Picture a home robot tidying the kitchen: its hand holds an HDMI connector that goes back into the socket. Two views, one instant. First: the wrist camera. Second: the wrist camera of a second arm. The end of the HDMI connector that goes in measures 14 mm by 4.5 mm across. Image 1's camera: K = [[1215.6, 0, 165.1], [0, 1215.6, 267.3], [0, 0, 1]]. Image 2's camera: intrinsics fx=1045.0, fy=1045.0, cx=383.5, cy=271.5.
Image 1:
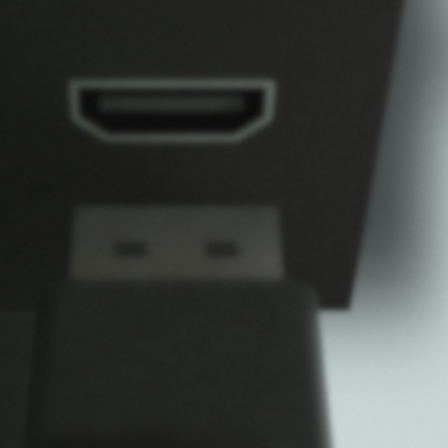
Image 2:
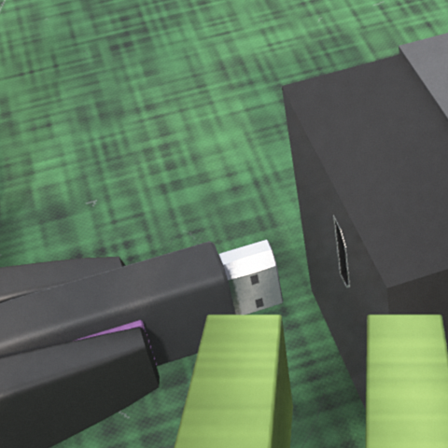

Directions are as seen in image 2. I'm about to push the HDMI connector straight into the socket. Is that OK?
Yes. It's lined up and straight, so push it straight in.
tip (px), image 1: (175, 226)
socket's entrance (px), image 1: (171, 111)
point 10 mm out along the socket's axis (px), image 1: (172, 203)
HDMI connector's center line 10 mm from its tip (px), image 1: (176, 337)
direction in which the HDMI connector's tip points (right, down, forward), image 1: [0.00, -0.75, 0.66]
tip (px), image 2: (276, 275)
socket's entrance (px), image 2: (342, 256)
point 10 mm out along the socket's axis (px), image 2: (289, 272)
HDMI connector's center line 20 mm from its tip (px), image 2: (166, 309)
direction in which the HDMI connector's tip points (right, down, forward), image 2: [0.93, -0.29, 0.21]
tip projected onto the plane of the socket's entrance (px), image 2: (342, 255)
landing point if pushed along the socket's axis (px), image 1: (175, 111)

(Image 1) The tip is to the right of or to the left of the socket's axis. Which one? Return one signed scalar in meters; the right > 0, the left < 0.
0.0003
